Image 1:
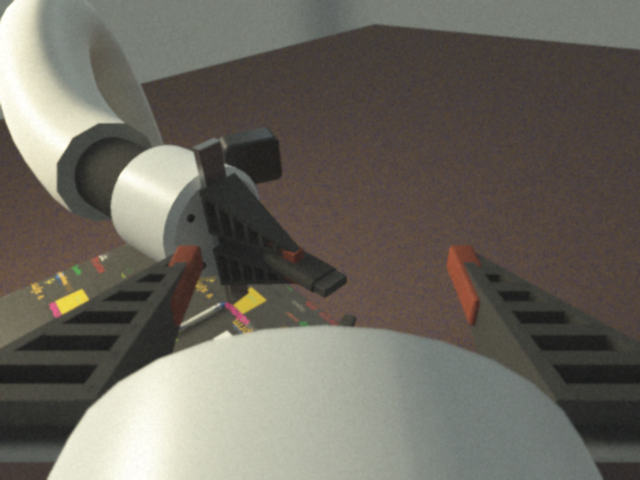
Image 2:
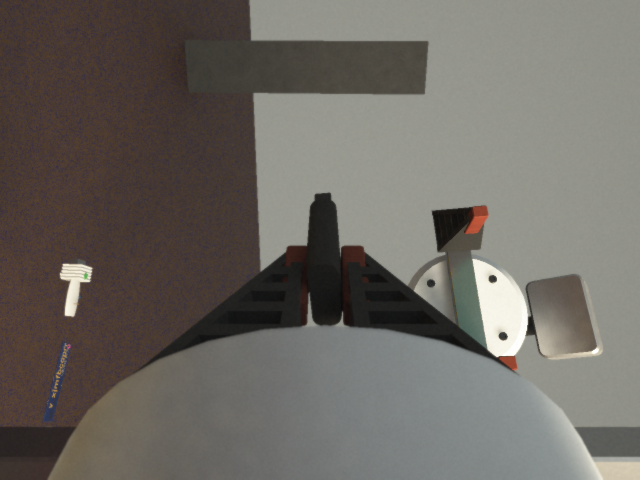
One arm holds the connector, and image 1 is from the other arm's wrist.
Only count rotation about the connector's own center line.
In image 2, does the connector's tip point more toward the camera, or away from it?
away

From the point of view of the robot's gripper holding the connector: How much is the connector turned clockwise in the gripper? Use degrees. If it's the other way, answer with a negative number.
-5

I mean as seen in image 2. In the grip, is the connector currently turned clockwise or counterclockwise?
counterclockwise
